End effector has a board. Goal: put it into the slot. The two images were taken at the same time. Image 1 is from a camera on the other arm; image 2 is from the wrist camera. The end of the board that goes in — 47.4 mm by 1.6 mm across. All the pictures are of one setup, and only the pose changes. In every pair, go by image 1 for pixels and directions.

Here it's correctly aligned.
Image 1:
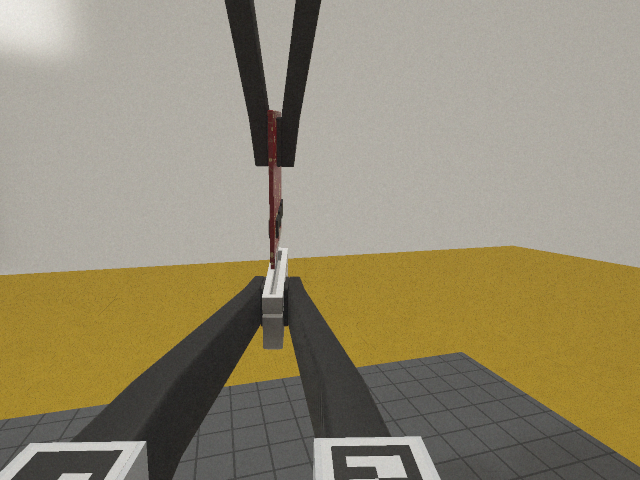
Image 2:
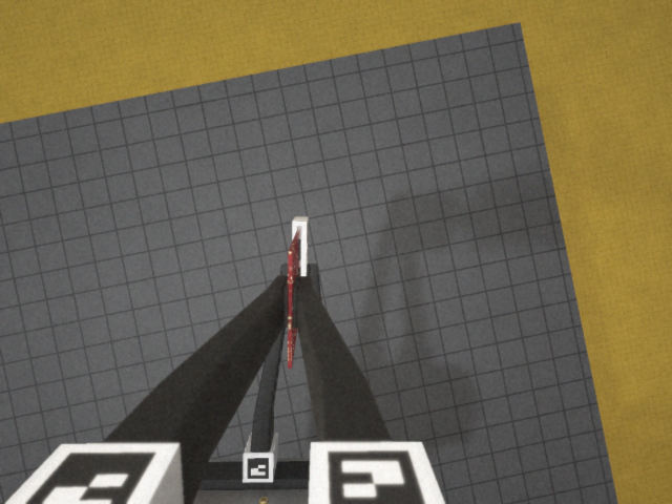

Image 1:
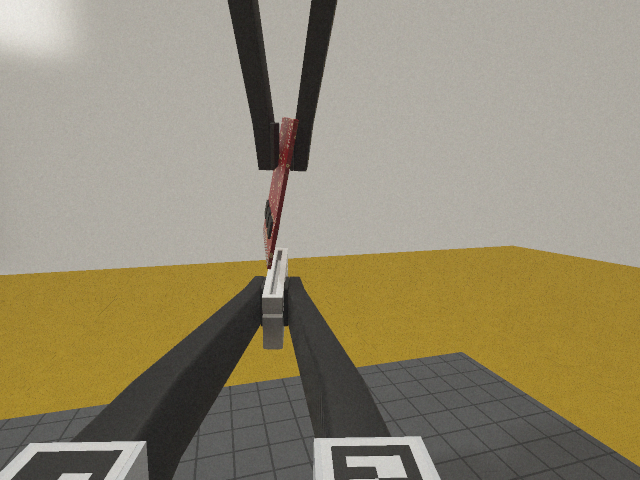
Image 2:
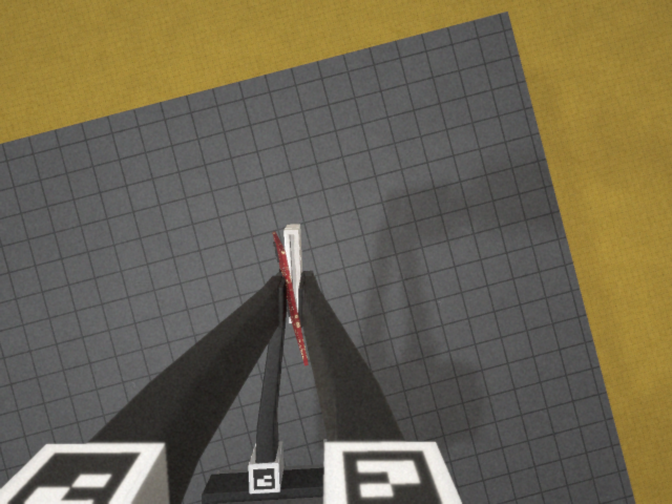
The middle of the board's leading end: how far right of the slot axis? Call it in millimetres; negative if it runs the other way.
-4.6

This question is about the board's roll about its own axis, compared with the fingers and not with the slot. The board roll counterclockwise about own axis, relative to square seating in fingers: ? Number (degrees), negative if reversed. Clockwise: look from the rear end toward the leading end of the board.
11

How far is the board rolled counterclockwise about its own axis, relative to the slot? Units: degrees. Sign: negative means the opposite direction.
8

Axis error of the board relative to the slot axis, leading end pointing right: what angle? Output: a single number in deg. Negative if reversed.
-10

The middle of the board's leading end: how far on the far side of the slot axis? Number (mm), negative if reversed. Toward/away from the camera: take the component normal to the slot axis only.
4.4

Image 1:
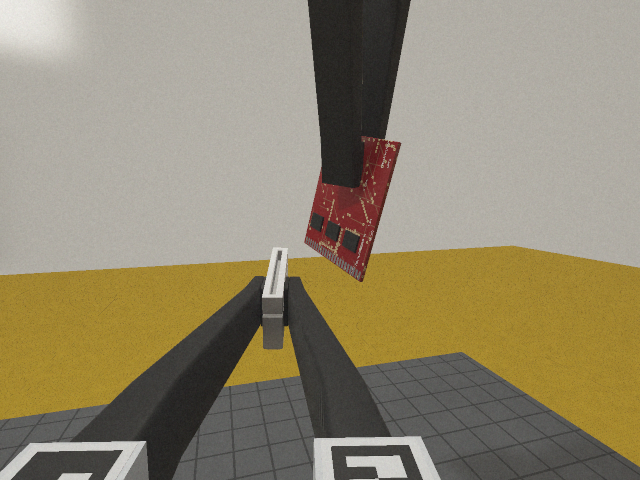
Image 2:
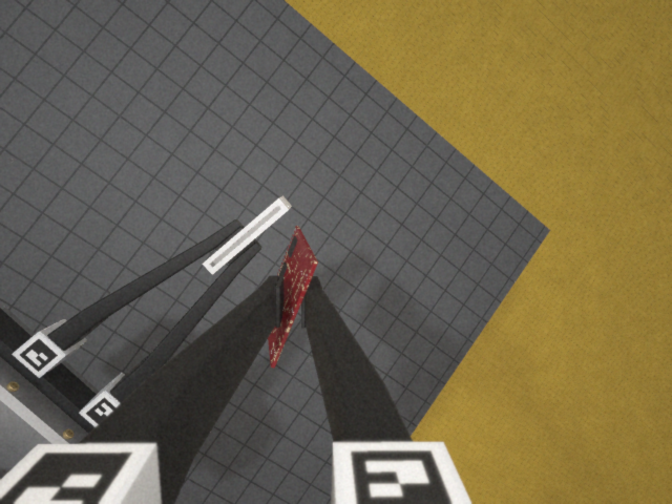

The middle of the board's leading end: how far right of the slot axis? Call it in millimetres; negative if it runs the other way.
23.8

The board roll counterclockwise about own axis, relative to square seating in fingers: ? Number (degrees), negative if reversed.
-21

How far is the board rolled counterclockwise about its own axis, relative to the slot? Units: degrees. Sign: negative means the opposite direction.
28

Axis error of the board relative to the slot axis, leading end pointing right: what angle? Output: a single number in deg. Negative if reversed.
-11

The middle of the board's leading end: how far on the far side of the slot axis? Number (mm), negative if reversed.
4.6

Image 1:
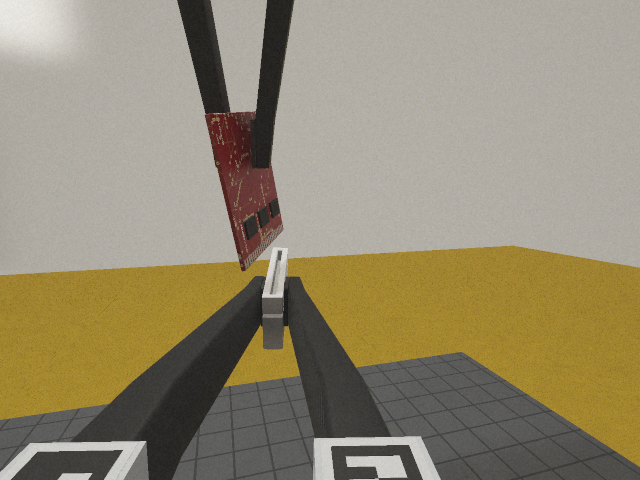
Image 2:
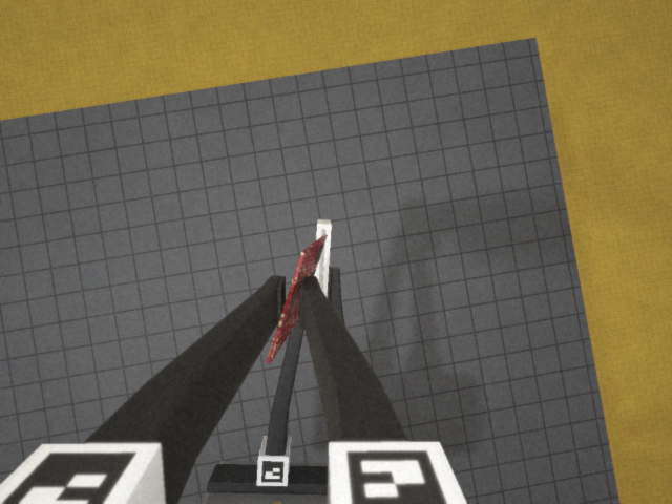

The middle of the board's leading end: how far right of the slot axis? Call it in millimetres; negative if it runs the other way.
-4.8

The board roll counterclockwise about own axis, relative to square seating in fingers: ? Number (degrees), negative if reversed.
-17

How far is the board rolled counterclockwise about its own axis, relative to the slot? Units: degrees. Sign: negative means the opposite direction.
-15

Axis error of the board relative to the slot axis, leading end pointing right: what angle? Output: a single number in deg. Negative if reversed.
10

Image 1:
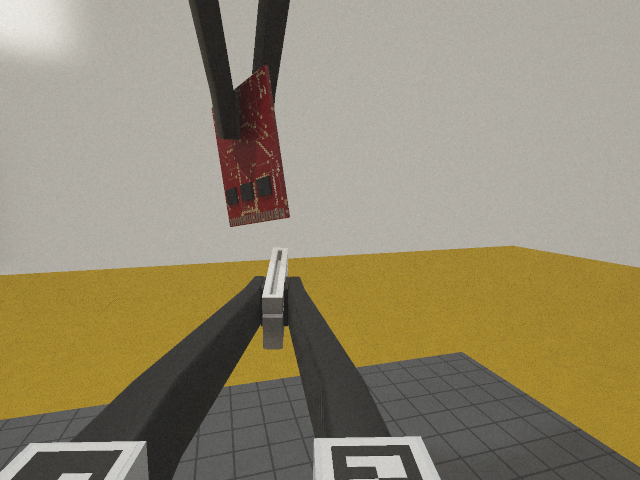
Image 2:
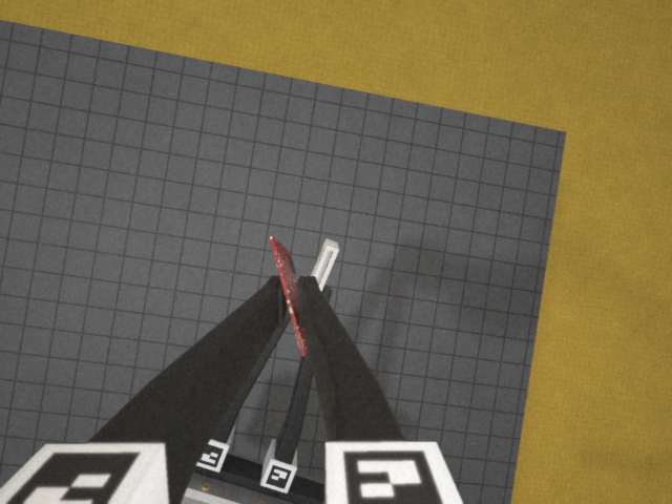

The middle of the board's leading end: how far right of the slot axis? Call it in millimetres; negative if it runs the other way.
-8.4

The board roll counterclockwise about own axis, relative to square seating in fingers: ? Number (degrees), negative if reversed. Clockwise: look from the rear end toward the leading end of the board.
17

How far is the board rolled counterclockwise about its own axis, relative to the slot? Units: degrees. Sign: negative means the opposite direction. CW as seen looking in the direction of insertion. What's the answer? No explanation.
38

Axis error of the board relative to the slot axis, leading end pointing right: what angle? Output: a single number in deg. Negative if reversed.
7
